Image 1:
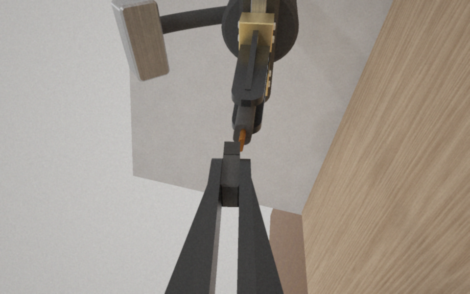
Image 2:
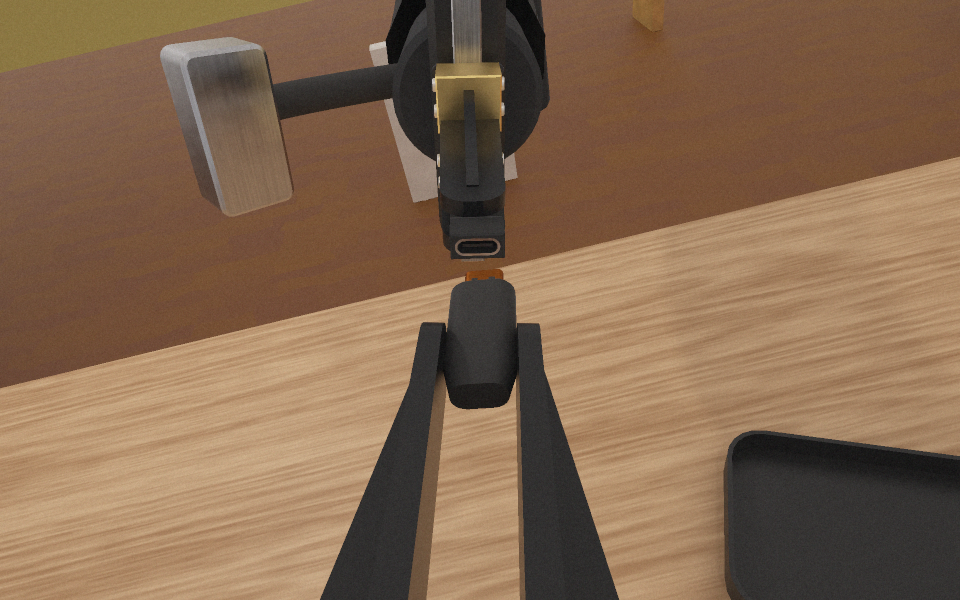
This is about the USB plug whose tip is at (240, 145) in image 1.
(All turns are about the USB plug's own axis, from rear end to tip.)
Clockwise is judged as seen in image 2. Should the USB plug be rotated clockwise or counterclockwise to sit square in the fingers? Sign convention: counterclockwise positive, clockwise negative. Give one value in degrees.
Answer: -7

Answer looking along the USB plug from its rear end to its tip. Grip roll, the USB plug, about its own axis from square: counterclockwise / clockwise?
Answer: counterclockwise

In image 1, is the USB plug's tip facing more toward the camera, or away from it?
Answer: toward
